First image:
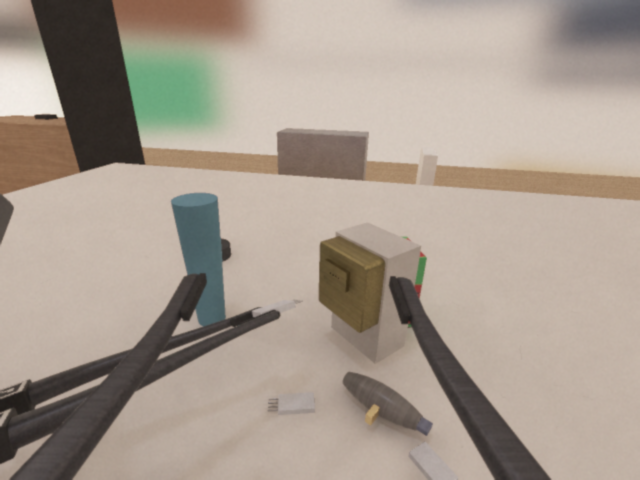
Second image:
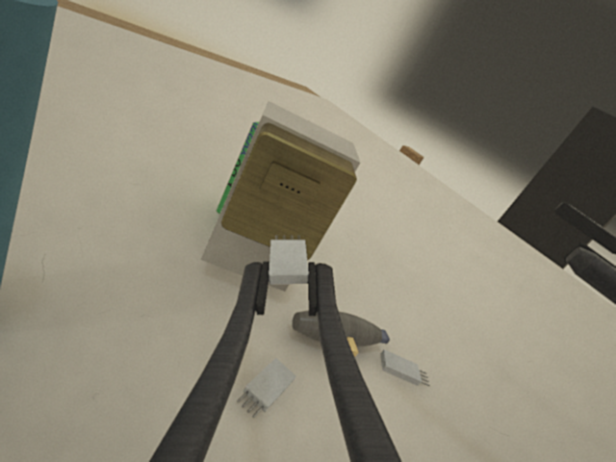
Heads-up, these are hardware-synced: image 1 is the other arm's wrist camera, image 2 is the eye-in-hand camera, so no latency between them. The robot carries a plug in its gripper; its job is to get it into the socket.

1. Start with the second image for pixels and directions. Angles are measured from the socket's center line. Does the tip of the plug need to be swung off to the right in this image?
Yes.

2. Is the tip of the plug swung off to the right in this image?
No.

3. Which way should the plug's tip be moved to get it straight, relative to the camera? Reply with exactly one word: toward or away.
toward

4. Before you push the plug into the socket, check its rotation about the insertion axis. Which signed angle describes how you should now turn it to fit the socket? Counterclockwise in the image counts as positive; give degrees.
-25°

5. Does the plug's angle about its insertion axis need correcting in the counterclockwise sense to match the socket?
No.

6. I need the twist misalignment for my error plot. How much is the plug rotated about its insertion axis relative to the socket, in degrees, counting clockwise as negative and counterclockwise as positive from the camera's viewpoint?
25°

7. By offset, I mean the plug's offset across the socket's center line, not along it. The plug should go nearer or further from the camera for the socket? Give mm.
Nearer, 5.8 mm.
